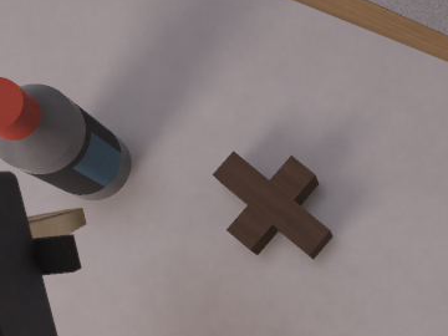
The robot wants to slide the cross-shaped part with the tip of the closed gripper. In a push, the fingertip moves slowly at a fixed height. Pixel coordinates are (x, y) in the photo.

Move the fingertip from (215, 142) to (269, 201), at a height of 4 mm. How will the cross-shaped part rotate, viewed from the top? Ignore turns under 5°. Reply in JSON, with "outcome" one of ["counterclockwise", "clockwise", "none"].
{"outcome": "none"}
